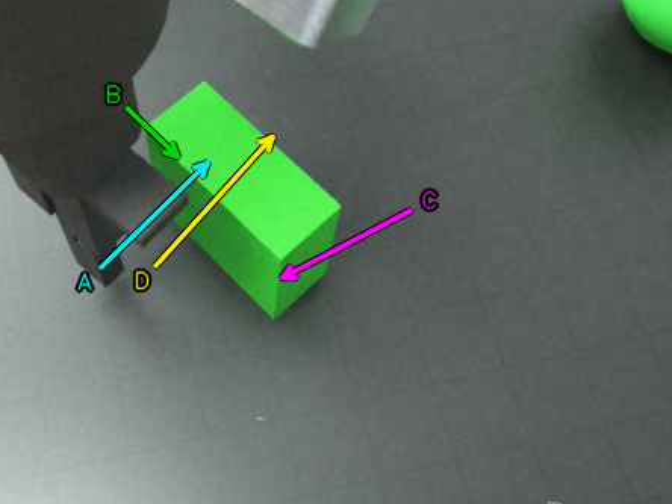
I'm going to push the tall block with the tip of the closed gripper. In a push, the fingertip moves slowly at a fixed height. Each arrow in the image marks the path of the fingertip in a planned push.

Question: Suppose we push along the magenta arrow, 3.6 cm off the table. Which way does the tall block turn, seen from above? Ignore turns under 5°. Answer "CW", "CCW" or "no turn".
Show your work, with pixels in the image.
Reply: The push goes from (410, 210) to (282, 277).
In the image, it goes mostly left.
The center of mass is at (240, 205). Projected to the push's height, it's at (240, 198).
The push's line passes below the center of mass.
Pushing left, below the center of mass, turns it clockwise.
Answer: CW
